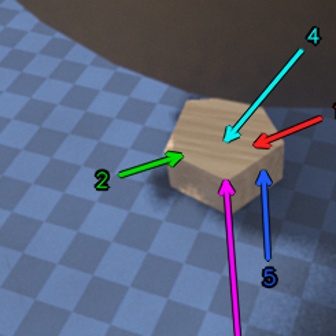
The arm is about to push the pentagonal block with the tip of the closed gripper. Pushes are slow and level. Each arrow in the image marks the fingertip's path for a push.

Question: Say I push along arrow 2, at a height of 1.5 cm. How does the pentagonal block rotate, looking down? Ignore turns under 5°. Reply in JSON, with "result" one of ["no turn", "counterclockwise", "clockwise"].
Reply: {"result": "no turn"}
